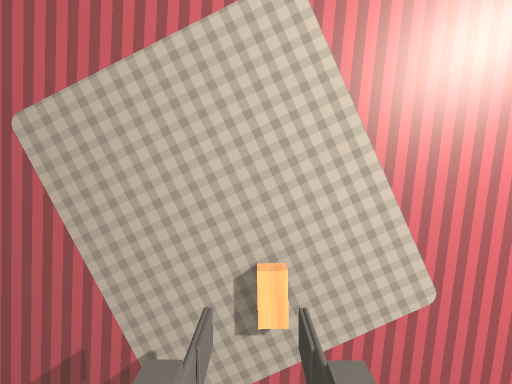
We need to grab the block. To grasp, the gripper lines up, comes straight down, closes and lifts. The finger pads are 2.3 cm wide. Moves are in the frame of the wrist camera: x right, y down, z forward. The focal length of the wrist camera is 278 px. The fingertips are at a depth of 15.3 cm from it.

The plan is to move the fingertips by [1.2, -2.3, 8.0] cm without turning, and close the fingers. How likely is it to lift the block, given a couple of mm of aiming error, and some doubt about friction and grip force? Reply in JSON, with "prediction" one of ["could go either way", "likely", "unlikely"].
{"prediction": "could go either way"}
